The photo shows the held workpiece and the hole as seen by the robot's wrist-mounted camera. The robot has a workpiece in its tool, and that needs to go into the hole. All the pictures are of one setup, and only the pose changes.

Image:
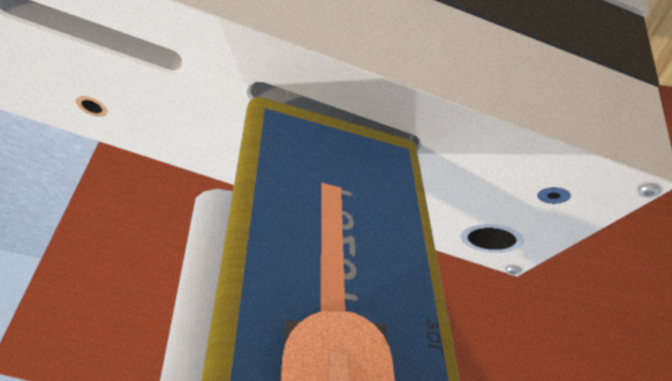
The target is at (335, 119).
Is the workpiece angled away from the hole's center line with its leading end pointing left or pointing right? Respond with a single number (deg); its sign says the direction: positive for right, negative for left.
-9
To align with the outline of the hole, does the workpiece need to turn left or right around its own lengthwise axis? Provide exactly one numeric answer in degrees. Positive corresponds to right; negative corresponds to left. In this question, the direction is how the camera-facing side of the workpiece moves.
-1
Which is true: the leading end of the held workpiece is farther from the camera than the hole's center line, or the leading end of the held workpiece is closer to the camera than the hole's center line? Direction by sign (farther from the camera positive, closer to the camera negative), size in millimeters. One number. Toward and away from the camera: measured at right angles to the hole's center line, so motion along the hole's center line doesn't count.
0.0
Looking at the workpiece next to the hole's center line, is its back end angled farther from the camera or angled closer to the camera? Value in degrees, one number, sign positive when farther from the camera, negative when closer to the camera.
-14
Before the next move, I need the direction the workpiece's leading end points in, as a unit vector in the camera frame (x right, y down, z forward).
[0.00, -0.64, 0.77]

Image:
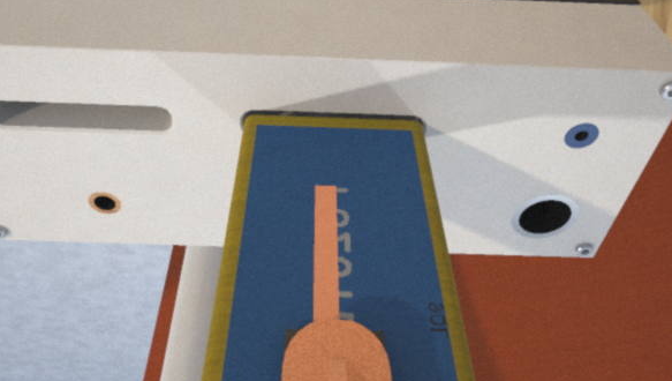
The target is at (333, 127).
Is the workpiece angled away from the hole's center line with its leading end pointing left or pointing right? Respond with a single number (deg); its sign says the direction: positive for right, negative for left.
0
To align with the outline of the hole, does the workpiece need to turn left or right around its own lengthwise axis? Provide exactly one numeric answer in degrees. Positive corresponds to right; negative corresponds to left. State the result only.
0
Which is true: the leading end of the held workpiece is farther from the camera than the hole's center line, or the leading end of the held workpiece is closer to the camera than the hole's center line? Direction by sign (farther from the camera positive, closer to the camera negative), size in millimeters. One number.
0.0
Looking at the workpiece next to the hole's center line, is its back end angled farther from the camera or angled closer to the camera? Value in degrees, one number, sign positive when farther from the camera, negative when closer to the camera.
0
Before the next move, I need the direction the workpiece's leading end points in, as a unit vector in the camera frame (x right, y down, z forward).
[0.00, -0.64, 0.77]

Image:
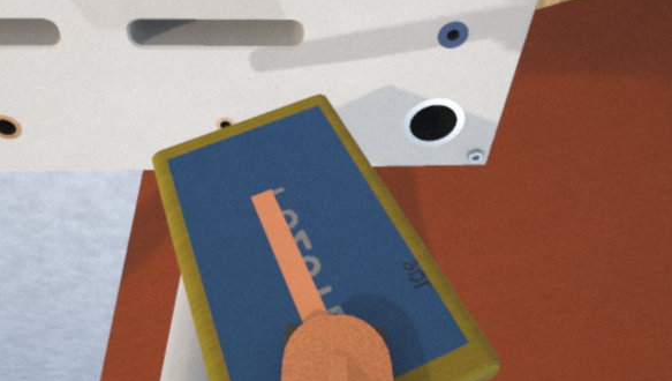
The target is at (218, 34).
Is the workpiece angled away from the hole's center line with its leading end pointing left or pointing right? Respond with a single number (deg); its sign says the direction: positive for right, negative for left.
-18
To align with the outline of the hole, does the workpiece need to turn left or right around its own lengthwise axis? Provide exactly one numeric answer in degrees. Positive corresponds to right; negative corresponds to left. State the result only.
+10
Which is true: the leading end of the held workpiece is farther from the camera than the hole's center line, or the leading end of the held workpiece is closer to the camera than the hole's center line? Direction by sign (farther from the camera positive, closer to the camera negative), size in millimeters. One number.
+12.3
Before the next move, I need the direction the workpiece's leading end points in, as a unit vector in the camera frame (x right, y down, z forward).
[-0.38, -0.61, 0.69]

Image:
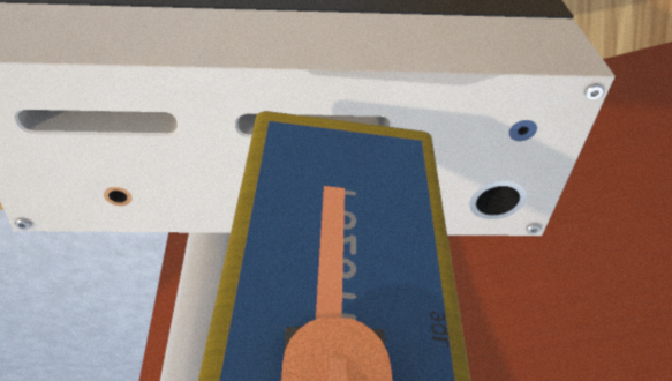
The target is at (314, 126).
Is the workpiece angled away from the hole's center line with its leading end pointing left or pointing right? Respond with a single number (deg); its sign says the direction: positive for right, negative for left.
+4
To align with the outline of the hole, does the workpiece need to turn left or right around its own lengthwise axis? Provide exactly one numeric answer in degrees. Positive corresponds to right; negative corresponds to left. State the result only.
-5
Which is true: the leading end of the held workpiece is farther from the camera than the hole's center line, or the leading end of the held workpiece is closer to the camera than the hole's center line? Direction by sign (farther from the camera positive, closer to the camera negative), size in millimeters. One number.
-17.7
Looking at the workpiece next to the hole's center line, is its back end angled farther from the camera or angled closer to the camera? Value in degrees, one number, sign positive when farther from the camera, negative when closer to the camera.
-1
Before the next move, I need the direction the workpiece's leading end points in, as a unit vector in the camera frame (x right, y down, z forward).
[0.05, -0.63, 0.77]

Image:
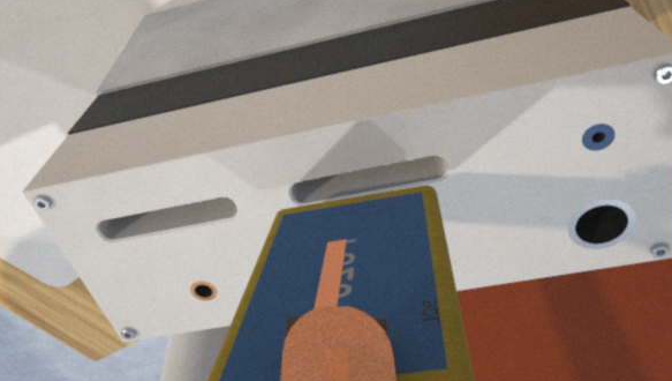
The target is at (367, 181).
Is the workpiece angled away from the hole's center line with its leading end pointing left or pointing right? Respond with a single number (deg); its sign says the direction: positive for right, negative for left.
+3
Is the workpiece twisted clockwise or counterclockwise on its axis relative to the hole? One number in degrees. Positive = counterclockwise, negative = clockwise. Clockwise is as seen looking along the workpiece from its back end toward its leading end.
-1
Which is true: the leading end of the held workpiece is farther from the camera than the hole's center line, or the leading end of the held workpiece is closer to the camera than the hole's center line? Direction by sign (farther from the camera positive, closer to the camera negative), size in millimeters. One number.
+1.3
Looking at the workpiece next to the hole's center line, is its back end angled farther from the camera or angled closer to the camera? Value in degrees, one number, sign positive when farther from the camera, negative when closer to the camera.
-14
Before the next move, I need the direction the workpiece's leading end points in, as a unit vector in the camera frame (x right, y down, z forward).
[0.11, -0.30, 0.95]

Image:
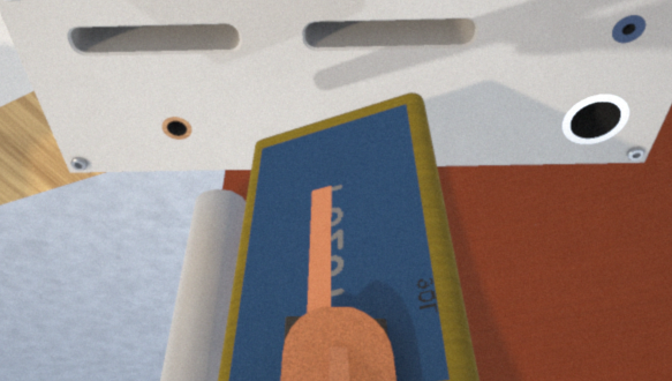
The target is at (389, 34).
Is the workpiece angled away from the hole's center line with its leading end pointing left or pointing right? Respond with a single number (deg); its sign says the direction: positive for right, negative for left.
+1
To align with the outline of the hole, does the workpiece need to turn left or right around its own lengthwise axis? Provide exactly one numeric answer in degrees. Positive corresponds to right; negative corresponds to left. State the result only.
+21
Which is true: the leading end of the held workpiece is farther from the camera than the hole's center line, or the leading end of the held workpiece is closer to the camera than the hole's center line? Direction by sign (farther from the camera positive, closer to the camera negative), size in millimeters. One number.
+12.3
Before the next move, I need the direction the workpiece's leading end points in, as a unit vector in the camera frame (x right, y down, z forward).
[0.02, -0.64, 0.76]

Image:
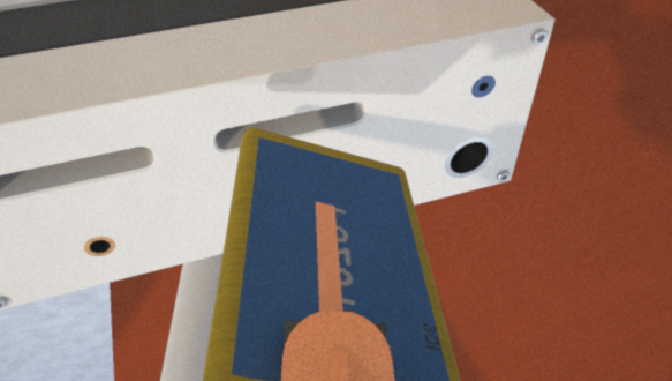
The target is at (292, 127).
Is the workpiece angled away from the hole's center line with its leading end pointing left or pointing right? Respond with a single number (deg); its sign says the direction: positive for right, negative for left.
+12
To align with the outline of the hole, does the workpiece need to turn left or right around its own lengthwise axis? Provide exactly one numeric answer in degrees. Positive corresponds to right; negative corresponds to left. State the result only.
-22
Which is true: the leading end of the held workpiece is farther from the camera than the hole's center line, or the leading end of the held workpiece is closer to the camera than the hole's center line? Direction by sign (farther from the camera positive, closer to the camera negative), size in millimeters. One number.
-6.1
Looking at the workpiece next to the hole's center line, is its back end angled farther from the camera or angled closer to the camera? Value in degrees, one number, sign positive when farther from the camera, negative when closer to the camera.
-12
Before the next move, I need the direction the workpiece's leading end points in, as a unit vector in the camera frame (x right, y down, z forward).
[-0.03, -0.52, 0.85]

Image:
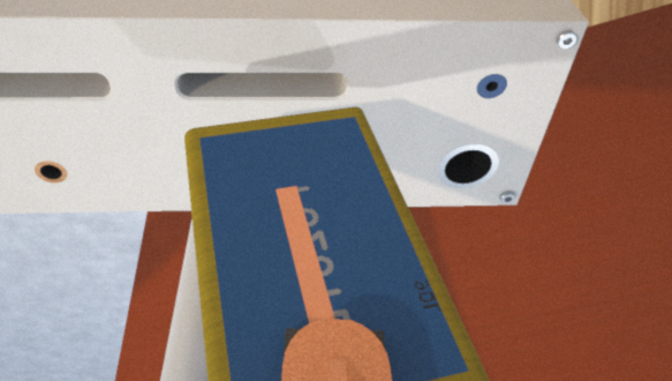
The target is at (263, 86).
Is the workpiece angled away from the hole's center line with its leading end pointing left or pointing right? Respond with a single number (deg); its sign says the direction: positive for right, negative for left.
-10
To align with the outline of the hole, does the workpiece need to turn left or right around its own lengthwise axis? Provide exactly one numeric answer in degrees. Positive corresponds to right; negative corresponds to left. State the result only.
+1
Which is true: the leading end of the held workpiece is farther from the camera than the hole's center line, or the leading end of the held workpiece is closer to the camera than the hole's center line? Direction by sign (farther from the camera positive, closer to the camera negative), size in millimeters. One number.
0.0
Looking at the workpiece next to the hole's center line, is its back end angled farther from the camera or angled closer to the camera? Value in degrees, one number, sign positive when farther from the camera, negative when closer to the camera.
0
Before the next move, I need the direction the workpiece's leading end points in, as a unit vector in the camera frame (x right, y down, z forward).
[-0.24, -0.64, 0.73]
